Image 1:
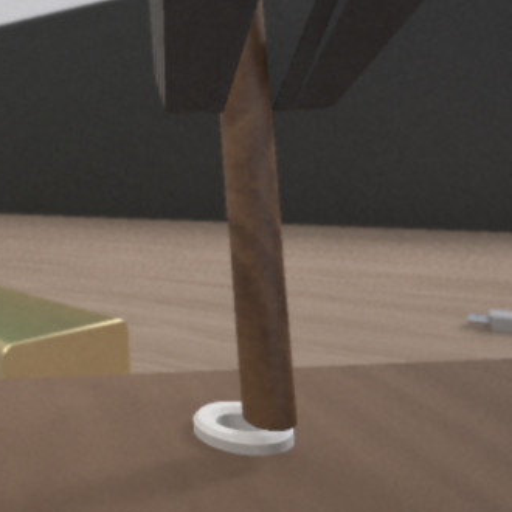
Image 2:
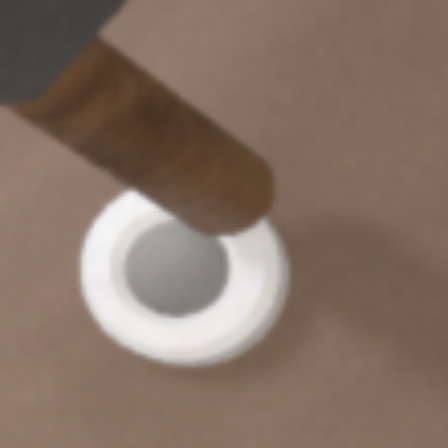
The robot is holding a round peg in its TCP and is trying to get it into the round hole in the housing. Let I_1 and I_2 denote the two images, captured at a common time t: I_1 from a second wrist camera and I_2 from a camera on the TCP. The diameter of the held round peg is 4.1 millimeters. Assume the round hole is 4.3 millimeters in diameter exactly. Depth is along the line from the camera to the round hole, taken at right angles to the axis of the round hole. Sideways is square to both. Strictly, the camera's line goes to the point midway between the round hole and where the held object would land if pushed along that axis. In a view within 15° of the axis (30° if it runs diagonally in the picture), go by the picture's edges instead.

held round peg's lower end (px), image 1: [269, 421]
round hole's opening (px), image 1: [241, 418]
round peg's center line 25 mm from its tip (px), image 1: [245, 109]
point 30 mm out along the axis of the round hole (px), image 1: [216, 72]
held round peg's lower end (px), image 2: [223, 191]
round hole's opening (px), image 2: [171, 265]
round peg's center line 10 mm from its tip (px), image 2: [110, 112]
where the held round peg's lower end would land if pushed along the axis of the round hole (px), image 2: [235, 199]
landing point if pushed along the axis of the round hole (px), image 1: [270, 437]

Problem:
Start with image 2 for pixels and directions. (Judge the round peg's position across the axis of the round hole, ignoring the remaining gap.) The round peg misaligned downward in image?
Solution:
No

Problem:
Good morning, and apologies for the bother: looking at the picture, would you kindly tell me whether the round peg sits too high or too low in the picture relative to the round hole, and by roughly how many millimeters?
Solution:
Too high, by 2 mm

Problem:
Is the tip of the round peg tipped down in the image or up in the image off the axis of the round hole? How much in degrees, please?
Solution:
0°

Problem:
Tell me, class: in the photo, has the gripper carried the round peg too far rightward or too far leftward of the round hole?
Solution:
It has carried it too far rightward.

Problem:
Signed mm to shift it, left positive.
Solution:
3 mm
